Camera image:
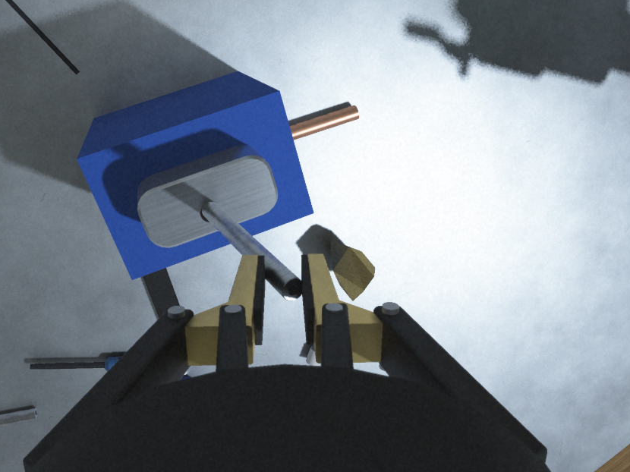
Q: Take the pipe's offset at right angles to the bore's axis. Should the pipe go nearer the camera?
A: No
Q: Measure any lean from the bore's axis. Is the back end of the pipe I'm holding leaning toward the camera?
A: No.
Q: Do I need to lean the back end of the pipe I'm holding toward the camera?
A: Yes.
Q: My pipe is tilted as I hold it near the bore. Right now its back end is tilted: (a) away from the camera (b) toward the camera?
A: a
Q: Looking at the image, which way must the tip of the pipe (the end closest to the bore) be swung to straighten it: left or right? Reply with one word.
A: right
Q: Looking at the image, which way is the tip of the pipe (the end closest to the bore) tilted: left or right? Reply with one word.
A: left
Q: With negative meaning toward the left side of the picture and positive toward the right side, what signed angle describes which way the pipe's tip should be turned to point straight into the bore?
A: +10°
